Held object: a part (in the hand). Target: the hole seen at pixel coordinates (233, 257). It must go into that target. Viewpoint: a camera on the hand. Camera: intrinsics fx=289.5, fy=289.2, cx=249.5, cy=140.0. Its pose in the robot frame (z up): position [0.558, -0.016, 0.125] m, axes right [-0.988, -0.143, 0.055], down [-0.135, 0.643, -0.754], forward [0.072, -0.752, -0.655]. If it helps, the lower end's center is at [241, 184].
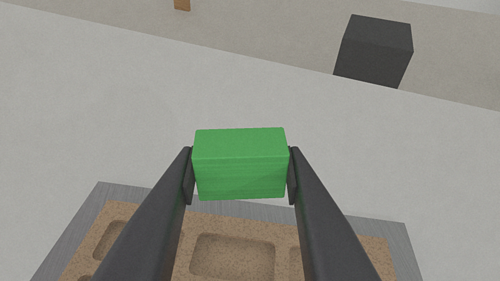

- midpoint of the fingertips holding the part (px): [241, 154]
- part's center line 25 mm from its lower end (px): [240, 143]
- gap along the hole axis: 44.6 mm
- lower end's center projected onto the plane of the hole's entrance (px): [238, 235]
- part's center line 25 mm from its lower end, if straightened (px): [243, 144]
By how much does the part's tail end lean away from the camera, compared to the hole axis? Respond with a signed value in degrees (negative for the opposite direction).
+0.4
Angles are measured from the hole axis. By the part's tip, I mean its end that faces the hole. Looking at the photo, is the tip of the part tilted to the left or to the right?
To the right.
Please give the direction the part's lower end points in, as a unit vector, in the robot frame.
[-0.06, 0.00, -1.00]
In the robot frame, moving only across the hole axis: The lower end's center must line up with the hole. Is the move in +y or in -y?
+y
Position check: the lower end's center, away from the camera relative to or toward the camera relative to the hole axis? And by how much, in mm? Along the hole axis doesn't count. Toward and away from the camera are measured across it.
away, 13.0 mm
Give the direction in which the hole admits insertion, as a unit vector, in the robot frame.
[0.00, 0.00, -1.00]
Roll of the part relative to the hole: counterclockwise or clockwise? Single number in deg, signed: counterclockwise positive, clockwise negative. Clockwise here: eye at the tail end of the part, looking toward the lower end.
+9.9
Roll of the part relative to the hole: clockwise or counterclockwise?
counterclockwise
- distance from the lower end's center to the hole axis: 13.2 mm
